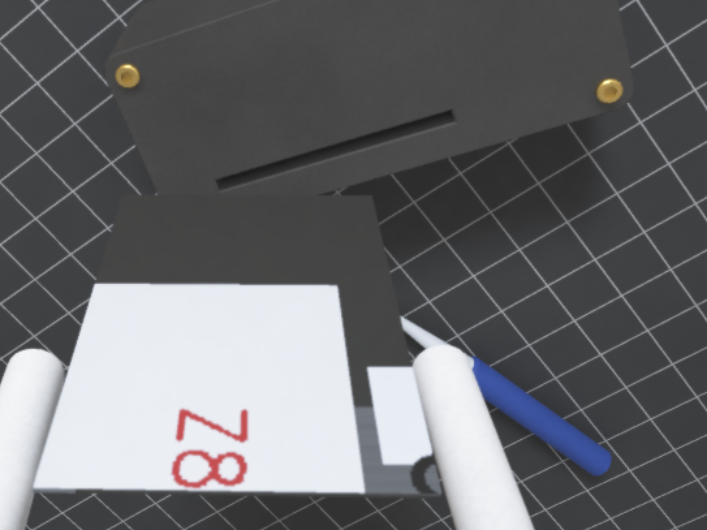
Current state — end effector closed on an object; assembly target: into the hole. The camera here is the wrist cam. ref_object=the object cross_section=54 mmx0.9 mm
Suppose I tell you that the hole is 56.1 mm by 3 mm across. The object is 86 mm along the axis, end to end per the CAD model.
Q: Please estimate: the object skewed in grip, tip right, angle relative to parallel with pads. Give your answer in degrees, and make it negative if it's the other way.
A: 1.8
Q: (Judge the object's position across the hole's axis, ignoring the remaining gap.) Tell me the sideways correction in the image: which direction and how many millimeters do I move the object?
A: Right, 18.6 mm
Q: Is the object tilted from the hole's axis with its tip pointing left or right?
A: left
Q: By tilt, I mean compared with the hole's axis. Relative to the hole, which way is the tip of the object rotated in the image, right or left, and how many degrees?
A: Left, 2.6 degrees
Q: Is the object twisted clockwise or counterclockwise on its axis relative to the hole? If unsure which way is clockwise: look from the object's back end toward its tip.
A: clockwise
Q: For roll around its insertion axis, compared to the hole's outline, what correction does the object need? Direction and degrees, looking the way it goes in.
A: Counterclockwise 19.6°
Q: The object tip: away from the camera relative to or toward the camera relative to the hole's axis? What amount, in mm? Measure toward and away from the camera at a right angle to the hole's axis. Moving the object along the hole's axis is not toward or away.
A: 4.2 mm away
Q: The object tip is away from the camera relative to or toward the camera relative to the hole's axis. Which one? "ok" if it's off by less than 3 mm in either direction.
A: away
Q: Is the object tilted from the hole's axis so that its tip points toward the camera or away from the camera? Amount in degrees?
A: 1.2° away
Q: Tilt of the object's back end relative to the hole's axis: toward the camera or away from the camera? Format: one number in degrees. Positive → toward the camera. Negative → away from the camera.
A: 1.2
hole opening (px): (332, 152)
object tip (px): (246, 196)
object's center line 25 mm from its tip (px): (244, 256)
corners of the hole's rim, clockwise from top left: (215, 180), (451, 110), (455, 122), (219, 191)
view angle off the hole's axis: 25.6°
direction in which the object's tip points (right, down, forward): [0.03, -0.42, 0.91]
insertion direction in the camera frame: [0.08, -0.44, 0.90]
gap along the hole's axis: 15.3 mm
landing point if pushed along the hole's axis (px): (250, 165)
